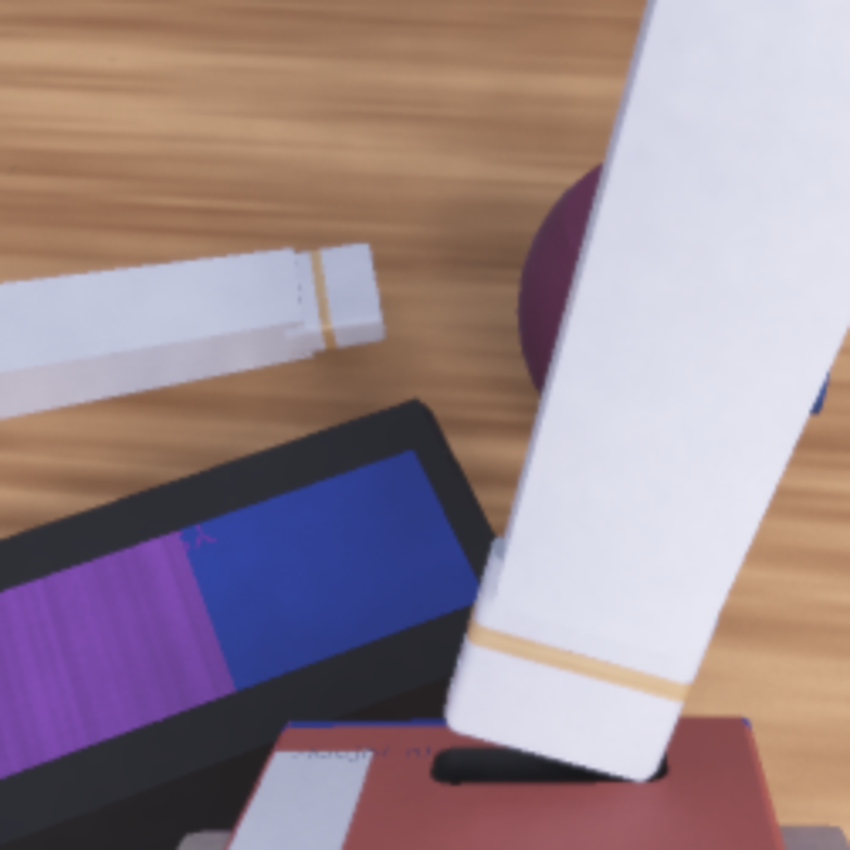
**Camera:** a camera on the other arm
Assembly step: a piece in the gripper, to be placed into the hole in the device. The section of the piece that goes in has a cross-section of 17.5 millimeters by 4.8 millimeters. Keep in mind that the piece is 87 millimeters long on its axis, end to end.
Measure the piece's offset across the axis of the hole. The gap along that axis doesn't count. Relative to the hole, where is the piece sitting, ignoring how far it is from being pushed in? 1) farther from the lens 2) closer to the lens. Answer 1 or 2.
2
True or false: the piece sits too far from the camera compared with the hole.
False
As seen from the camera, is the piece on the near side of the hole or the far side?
near
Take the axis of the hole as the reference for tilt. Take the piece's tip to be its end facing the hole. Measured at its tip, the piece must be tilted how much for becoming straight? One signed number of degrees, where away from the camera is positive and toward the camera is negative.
-2.8°
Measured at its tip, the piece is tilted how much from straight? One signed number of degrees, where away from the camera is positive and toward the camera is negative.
+2.8°
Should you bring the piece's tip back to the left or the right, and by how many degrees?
The right, 18.8°
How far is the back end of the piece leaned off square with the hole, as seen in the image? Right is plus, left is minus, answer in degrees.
18.8°
